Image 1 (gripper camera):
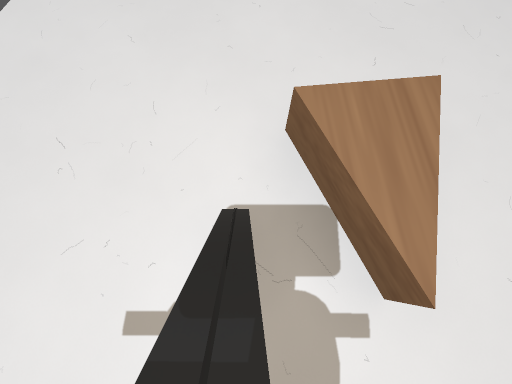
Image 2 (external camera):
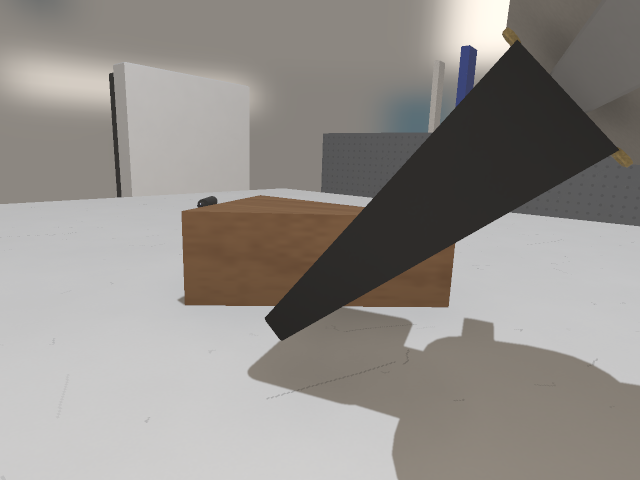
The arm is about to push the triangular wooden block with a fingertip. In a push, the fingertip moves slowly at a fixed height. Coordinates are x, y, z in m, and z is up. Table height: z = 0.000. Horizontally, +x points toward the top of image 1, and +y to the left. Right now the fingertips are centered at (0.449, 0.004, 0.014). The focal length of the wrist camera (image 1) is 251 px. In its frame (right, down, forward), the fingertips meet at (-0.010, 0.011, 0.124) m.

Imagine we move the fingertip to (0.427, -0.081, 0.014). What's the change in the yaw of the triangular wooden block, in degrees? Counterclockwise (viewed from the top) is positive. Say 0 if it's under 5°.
21

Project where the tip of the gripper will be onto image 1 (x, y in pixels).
(416, 260)
